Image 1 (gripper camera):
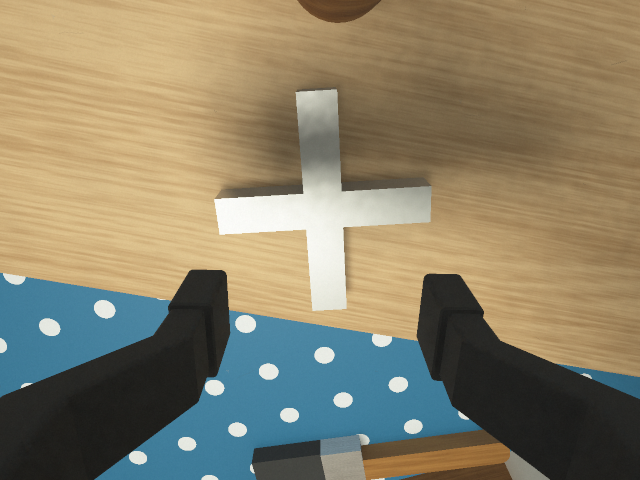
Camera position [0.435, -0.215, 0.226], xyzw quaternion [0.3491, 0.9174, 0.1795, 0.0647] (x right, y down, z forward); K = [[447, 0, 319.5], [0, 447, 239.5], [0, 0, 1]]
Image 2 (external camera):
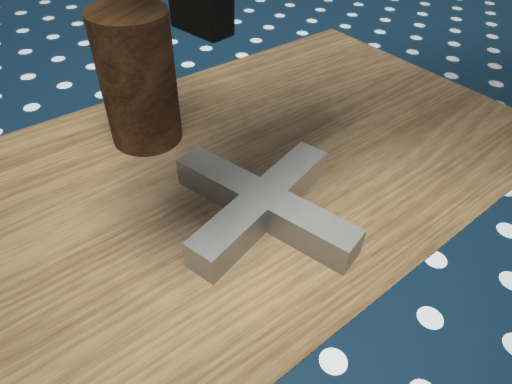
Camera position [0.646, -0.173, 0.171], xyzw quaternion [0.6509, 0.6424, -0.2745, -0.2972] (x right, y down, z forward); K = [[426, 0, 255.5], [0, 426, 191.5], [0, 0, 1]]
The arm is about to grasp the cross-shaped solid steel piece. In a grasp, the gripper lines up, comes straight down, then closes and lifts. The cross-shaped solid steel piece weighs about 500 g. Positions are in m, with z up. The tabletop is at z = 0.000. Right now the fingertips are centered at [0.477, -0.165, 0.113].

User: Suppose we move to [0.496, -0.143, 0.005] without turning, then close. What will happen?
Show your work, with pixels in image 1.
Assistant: Open fingertips: [270, 248] and [372, 250]
Their height above the table: 0.005 m
Way in: clear.
The fingers overlap it by 0.013 m from their tips.
Width at the pads: 0.018 m
Once gripped, the pads press on it head-on.
Weight: about 500 g
Center of mass: [323, 205], 0.026 m horizontally from the middle of where it's gripped
The pads can hold that.
Answer: It's held firmly, and lifts cleanly.
